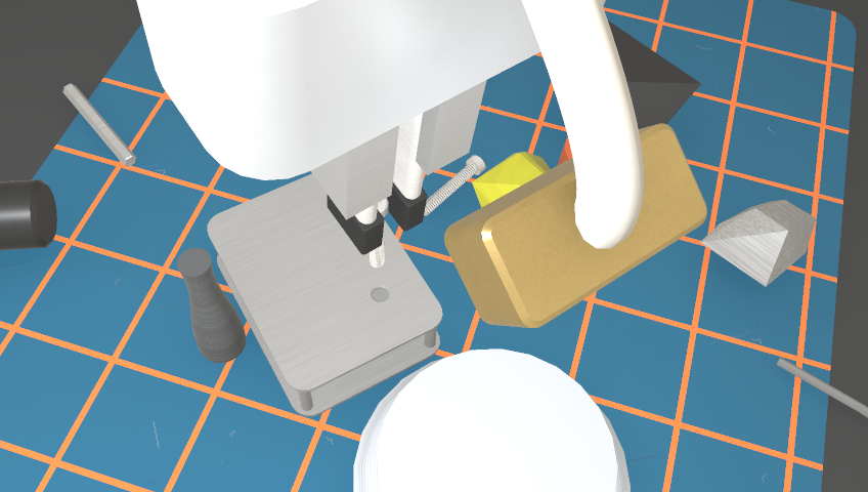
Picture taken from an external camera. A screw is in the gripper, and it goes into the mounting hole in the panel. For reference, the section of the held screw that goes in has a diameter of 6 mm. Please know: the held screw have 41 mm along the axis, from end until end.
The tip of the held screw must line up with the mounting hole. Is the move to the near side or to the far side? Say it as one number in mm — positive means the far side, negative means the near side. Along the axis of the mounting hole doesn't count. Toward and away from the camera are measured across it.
-0.4
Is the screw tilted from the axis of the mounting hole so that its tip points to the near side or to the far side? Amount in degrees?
0°
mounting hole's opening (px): [380, 293]
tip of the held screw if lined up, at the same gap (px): [379, 262]
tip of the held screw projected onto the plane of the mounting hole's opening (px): [378, 292]
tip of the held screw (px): [377, 262]
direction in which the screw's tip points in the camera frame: [-0.04, 0.54, 0.84]
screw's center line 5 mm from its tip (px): [376, 255]
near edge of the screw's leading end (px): [377, 268]
